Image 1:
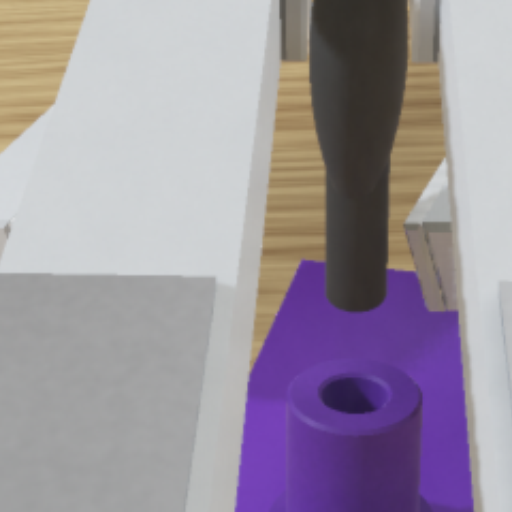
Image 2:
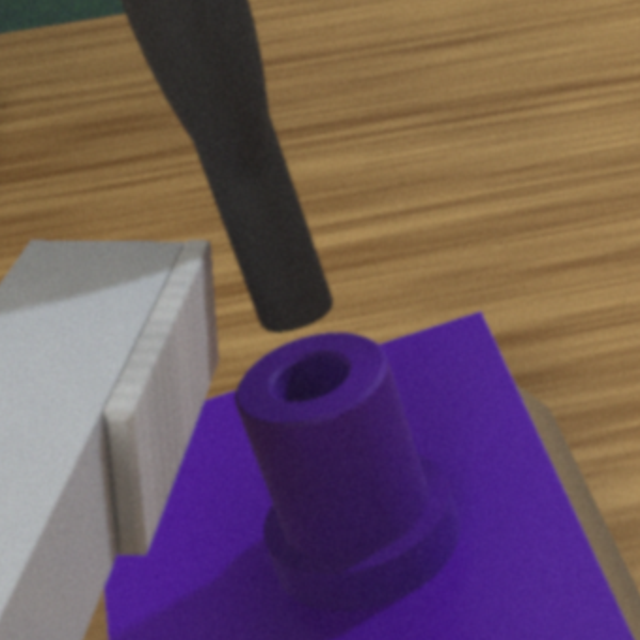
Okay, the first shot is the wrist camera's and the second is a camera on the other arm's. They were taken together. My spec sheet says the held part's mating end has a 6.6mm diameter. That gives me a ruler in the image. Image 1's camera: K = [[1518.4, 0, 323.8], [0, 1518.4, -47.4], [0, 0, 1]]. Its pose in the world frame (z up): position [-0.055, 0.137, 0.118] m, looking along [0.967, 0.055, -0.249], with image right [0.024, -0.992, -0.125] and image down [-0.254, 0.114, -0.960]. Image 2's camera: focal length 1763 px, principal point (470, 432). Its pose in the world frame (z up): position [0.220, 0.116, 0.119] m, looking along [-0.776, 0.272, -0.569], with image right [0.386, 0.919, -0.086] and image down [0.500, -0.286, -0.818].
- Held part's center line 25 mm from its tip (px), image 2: (199, 38)
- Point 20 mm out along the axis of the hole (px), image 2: (244, 185)
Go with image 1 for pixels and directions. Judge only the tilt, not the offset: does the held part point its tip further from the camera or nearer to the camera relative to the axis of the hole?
Further
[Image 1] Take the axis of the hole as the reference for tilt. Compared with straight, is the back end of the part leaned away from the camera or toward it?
Toward the camera
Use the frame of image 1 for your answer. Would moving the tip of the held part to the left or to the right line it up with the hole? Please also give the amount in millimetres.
Right, 0.1 mm
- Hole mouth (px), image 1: (354, 392)
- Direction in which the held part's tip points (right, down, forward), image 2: [0.27, 0.84, 0.47]
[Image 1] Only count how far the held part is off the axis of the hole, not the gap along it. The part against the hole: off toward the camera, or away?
away
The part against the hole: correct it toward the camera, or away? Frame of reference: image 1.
toward the camera
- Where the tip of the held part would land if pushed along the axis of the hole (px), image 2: (326, 398)
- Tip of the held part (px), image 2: (297, 314)
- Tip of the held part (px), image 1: (355, 294)
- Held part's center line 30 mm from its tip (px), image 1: (359, 45)
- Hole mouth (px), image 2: (309, 375)
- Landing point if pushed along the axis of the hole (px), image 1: (354, 369)
